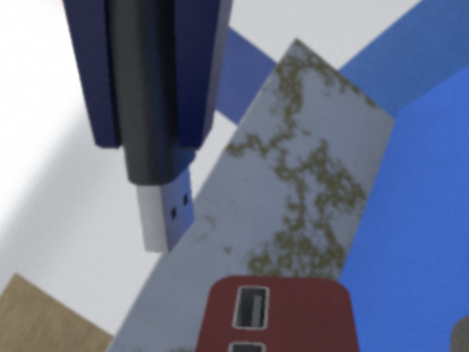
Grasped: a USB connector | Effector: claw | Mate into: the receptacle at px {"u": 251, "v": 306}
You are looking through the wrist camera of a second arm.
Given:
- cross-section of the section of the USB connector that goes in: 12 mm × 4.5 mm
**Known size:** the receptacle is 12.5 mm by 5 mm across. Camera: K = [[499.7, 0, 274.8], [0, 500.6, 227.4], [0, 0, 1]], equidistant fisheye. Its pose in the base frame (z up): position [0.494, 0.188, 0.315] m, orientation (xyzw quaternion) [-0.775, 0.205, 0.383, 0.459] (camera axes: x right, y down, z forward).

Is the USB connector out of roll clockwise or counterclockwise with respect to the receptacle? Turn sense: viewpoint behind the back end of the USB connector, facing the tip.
clockwise
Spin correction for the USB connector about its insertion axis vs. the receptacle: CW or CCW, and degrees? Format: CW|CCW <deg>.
CCW 10
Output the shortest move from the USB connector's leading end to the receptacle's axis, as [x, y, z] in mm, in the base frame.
[8.2, 1.7, -10.9]
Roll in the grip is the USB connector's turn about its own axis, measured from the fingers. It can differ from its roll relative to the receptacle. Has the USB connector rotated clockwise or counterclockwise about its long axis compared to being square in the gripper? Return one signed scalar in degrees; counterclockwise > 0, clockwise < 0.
-10
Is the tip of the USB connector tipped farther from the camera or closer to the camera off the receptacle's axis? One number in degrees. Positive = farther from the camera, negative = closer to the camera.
0
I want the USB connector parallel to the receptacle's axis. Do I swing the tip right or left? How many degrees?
left, 2°
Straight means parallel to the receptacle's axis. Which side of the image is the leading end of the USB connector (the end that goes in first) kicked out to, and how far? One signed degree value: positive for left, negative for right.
-2°
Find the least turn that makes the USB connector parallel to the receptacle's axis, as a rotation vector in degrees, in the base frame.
[0, 2, 0]
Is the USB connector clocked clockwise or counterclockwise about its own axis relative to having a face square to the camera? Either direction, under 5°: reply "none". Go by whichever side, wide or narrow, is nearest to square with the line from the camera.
clockwise
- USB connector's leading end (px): (170, 235)
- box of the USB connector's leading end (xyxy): [144, 219, 195, 254]
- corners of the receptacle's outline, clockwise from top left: (241, 287), (266, 288), (263, 328), (235, 326)
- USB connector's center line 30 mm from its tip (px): (153, 57)
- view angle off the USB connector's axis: 63°
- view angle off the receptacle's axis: 54°
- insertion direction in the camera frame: [-0.02, 0.89, 0.45]
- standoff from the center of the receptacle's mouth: 15.1 mm
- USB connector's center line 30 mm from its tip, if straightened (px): (160, 56)
